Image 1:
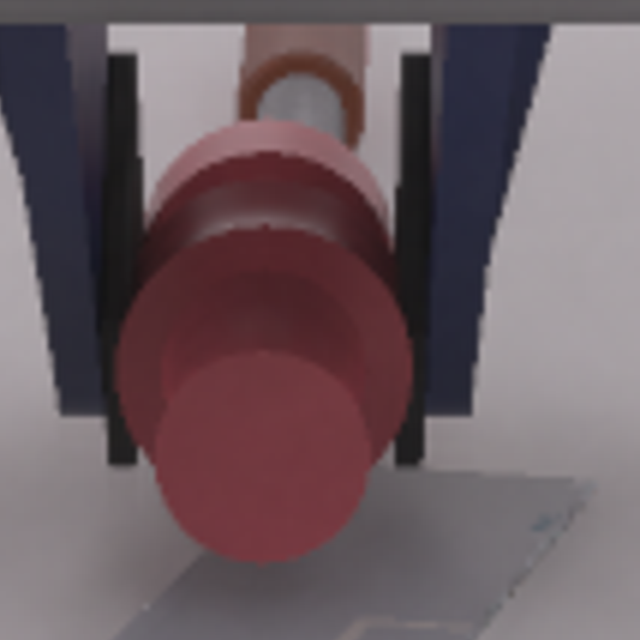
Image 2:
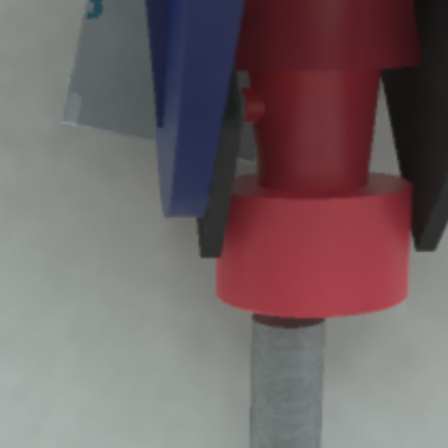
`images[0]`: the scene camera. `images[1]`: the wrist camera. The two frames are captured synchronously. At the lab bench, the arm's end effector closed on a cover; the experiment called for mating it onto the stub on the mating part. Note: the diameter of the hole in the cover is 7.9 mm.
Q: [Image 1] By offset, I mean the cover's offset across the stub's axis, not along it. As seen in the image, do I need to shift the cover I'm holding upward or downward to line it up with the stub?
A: downward

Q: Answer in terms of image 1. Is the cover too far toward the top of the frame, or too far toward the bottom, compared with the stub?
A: Too far toward the top

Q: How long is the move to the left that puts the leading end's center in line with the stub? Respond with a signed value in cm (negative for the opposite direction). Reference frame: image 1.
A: -0.19

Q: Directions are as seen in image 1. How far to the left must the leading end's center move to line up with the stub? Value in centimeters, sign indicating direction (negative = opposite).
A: -0.19

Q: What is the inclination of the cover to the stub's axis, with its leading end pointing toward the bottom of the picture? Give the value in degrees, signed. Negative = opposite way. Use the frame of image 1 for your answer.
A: -2

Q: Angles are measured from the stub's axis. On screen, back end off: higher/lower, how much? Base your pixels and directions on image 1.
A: Lower, 2°
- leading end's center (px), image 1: (266, 245)
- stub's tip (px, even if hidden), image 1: (293, 252)
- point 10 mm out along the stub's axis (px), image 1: (291, 281)
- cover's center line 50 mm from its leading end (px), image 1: (262, 429)
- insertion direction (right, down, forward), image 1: [0.06, -0.36, 0.93]
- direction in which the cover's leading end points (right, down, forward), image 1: [0.05, -0.39, 0.92]
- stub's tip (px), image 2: (288, 317)
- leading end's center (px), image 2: (310, 294)
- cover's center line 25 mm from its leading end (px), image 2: (314, 31)
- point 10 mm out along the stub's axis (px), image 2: (291, 219)
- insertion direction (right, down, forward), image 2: [0.02, 0.95, 0.32]
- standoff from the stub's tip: 0.26 cm
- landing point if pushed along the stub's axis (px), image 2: (309, 319)
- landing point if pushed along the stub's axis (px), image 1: (267, 238)
